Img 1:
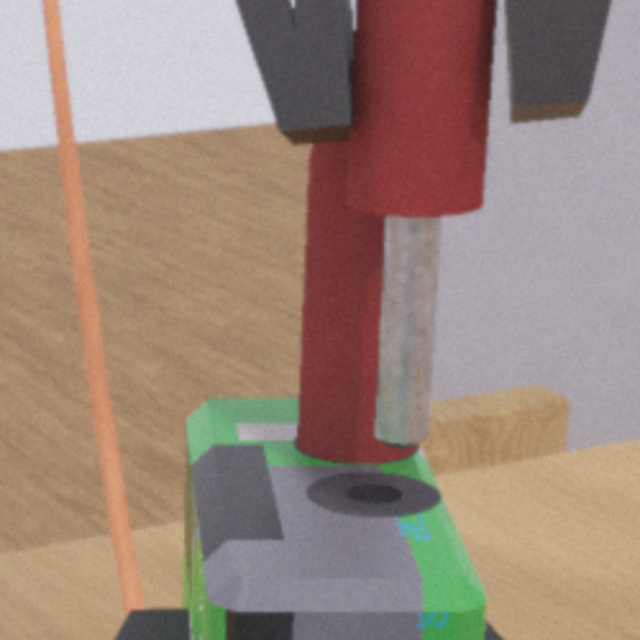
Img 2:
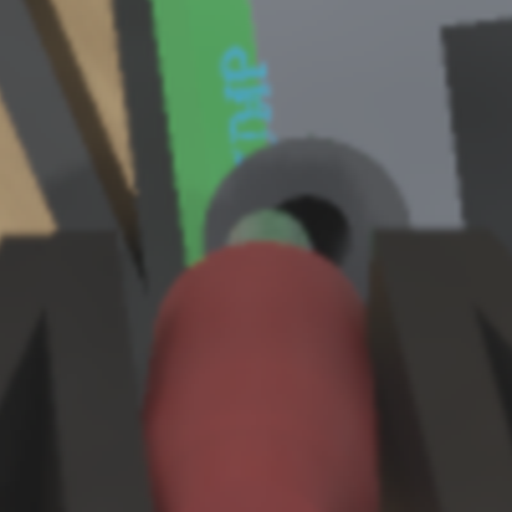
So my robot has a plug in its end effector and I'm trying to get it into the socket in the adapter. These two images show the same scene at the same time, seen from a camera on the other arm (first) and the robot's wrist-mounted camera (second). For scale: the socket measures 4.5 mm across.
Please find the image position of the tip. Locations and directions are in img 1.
[401, 442]

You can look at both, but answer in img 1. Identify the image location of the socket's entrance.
[373, 494]

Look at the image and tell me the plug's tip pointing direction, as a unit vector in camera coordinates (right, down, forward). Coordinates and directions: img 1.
[0.01, 0.90, 0.43]

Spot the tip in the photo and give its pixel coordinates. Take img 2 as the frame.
[268, 247]

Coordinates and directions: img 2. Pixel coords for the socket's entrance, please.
[306, 238]

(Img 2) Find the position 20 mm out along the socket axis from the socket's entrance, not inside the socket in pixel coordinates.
[300, 346]

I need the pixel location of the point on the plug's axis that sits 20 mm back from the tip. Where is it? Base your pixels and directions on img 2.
[261, 358]

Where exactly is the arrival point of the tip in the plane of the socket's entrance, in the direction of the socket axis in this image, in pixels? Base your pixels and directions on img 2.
[270, 225]

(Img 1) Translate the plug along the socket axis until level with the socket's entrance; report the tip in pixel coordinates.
[397, 498]

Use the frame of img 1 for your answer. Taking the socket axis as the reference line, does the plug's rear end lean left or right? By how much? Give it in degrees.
0°

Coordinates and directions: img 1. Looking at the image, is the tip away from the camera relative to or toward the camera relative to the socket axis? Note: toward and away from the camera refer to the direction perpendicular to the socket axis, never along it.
Toward

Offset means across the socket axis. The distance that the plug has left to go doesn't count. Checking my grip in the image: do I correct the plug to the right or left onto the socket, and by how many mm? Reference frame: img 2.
Right, 2 mm

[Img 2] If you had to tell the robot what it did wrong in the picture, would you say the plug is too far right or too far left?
I'd say it's too far left.
